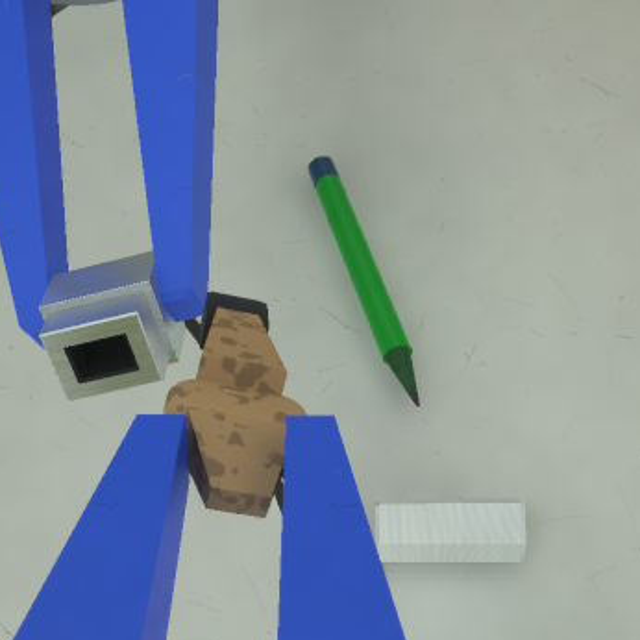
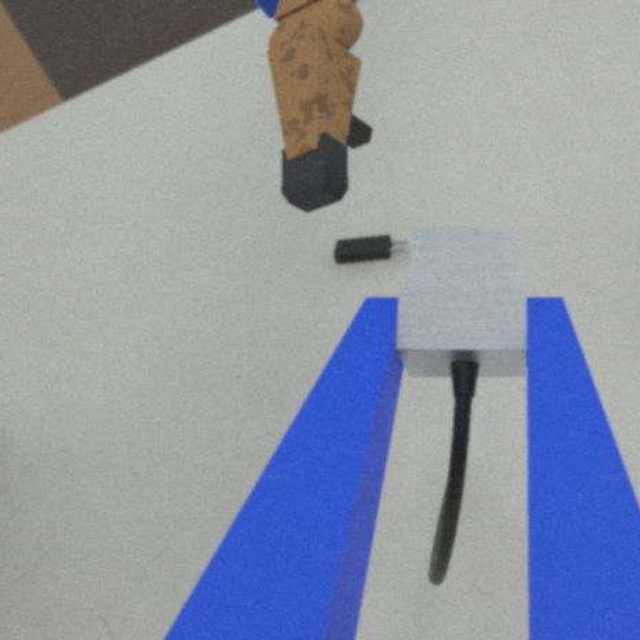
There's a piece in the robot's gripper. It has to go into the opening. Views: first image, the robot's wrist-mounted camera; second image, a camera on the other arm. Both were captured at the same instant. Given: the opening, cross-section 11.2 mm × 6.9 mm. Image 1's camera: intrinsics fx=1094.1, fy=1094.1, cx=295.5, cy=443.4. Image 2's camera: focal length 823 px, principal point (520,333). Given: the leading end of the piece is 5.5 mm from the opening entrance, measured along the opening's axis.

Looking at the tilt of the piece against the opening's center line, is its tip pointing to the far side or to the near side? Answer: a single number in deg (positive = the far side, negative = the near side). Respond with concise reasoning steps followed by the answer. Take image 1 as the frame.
If it were straight, the piece would be seen about 27° from end-on
It's seen about 25° from end-on
Its tail end leans 27 - 25 = 2° to the near side, so its tip points to the far side
Answer: 2
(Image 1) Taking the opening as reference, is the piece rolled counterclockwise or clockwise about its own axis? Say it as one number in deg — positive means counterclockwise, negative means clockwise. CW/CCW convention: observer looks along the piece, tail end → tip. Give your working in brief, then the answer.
Across its tip, its midline runs from (210,304) to (256,313)
Matched to the opening, that would run from (210,314) to (256,302)
So it's rolled about 29° clockwise
Answer: -29
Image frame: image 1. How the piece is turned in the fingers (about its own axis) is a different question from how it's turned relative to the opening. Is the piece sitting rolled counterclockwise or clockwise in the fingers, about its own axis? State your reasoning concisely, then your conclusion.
Across its tip, its midline runs from (210,304) to (256,313)
Square in the fingers, that would run from (209,309) to (257,308)
So it's rolled about 14° clockwise
Answer: Clockwise
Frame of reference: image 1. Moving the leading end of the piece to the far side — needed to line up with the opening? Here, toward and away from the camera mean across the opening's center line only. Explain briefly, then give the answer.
Image 1: tip at (233,308), opening at (101,358)
Image 2: tip at (314,202), opening at (467,243)
Let g be the gap along the axis, d the offset away from image 1's camera, and s the offset to the right in image 1
s ≈ 21.0 mm
In image 1 it looks -15.7 mm out along the axis: 0.52 g + 0.85 d - 0.08 s = -15.7
In image 2 it looks 6.8 mm out along the axis: 0.91 g - 0.34 d - 0.23 s = 6.8
Solving: g = 5.4 mm, d = -19.8 mm
Answer: Yes
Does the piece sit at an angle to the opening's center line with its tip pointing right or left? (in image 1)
Left
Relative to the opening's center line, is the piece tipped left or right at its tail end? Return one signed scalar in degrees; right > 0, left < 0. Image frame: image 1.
4
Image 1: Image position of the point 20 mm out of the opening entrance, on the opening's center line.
(83,415)
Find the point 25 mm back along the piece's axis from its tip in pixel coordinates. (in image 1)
(235,377)
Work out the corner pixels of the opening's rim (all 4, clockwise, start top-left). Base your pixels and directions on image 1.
(67,349), (123,336), (136,368), (80,380)
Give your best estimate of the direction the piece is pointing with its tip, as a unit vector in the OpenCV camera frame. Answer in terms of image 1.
[-0.06, -0.54, 0.84]
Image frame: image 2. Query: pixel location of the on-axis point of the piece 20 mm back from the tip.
(315,109)
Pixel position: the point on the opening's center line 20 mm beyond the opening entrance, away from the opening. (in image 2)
(469,151)
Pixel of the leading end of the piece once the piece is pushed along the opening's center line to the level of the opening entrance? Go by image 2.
(312,229)
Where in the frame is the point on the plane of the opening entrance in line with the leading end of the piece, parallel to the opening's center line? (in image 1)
(235,295)
